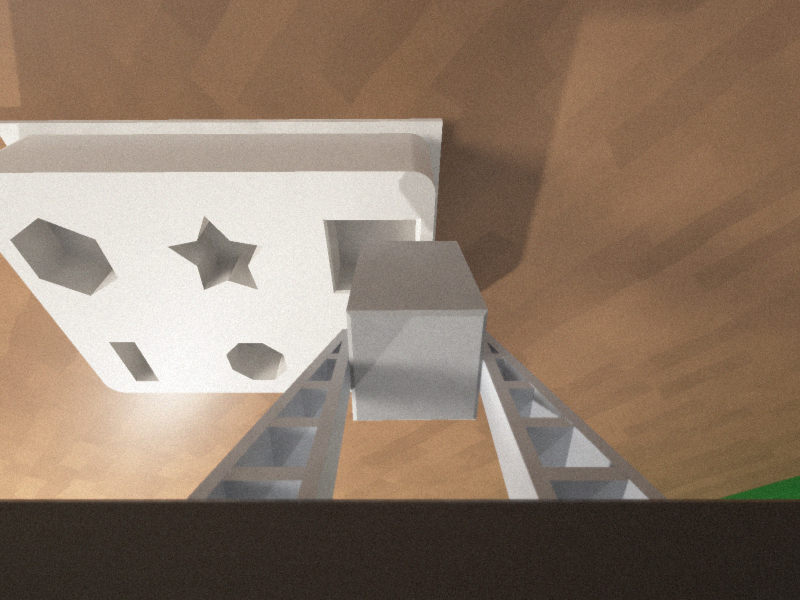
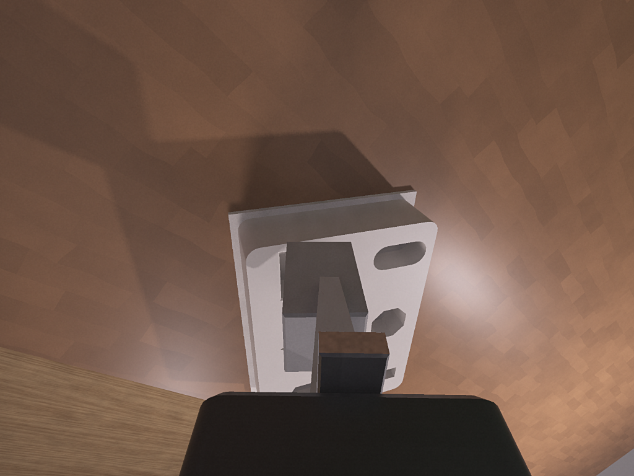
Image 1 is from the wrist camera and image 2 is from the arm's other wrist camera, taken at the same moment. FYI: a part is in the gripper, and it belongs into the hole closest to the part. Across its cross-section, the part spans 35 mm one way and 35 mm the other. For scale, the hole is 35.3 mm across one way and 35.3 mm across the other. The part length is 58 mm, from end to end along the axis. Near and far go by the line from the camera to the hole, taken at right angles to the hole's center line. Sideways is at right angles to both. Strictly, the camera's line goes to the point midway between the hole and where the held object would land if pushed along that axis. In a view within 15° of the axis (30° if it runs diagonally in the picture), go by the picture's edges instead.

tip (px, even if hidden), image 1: (408, 283)
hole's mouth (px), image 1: (374, 258)
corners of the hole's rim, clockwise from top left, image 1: (325, 221), (418, 221), (415, 291), (335, 291)
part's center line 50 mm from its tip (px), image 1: (414, 354)
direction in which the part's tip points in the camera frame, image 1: [-0.01, -0.45, 0.89]
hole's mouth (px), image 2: (308, 272)
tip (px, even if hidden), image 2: (318, 266)
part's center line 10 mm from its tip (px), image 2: (319, 277)
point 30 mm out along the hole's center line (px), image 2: (323, 303)
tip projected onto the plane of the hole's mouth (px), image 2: (310, 253)
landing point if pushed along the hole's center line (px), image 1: (408, 261)
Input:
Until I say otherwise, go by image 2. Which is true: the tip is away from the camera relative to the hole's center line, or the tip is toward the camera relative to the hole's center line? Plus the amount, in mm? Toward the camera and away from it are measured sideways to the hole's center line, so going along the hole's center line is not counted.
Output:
toward, 12.3 mm
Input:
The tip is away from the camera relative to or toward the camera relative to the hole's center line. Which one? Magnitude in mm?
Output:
toward, 12.3 mm
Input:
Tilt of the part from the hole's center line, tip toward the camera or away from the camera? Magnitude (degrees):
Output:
away, 7°
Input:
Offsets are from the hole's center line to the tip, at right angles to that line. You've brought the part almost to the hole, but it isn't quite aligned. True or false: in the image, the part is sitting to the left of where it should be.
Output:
False
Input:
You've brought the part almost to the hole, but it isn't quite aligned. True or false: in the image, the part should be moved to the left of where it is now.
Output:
True
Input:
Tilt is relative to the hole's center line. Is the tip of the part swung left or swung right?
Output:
It's swung right.
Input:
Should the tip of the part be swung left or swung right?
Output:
It should be swung left.
